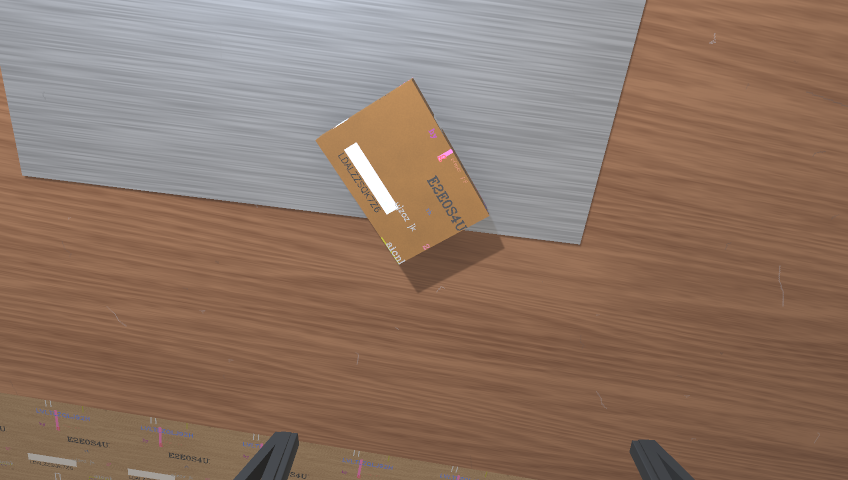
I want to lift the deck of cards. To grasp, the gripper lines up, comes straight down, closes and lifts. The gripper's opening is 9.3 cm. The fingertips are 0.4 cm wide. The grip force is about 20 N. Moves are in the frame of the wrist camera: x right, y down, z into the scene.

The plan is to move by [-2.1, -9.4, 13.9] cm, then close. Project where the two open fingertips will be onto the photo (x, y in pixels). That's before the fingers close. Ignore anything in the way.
[324, 174] and [487, 176]

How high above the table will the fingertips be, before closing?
0.9 cm

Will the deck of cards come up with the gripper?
Yes.
